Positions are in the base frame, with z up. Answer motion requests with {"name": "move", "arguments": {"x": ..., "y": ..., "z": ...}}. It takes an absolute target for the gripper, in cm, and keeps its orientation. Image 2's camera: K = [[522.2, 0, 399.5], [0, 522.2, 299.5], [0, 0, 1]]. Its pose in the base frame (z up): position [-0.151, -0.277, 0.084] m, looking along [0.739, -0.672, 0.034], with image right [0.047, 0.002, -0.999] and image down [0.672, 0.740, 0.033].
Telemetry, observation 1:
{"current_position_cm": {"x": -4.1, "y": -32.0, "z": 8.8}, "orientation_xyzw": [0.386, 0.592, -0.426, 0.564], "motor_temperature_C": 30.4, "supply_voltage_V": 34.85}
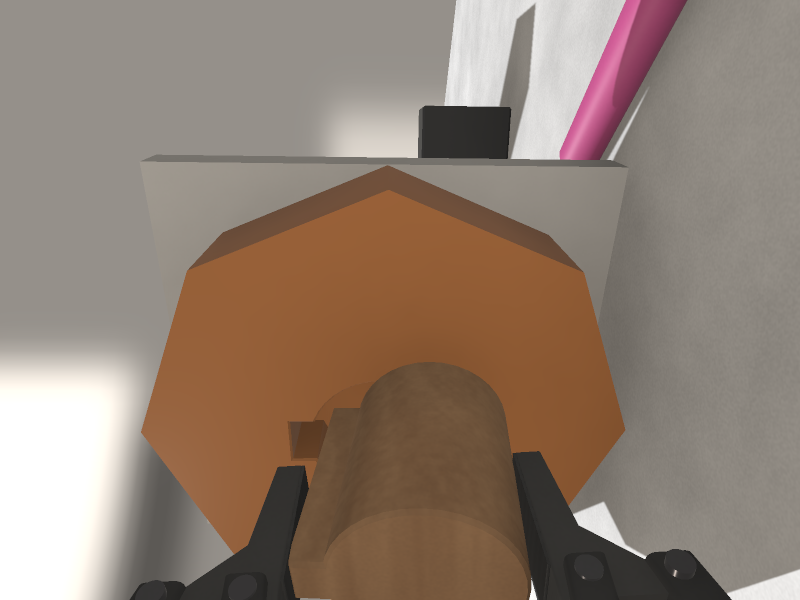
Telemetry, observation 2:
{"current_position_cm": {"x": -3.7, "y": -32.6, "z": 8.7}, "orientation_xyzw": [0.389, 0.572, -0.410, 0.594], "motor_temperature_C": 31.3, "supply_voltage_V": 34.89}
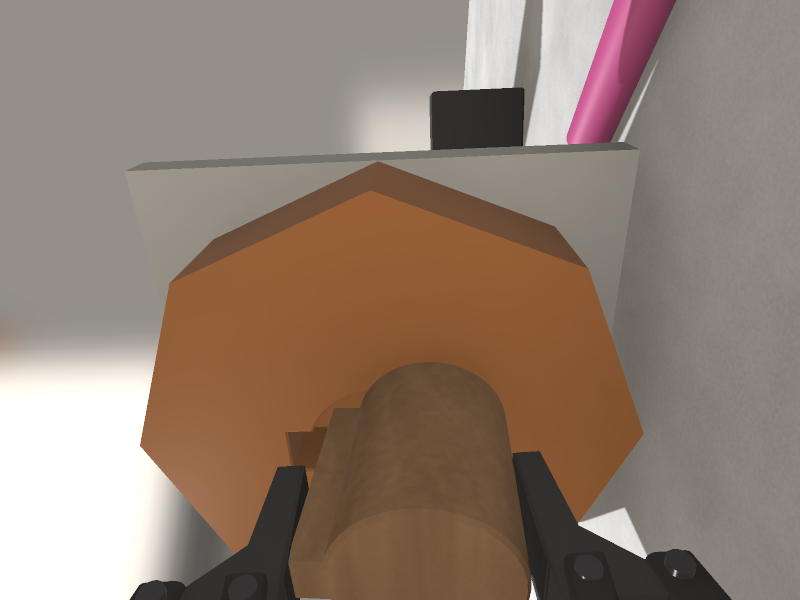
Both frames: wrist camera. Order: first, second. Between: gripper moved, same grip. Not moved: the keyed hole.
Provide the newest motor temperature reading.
31.3 C

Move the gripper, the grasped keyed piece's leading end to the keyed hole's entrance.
{"name": "move", "arguments": {"x": -1.9, "y": -32.8, "z": 10.1}}

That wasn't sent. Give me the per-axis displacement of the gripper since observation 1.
{"x": 0.4, "y": -0.6, "z": -0.1}
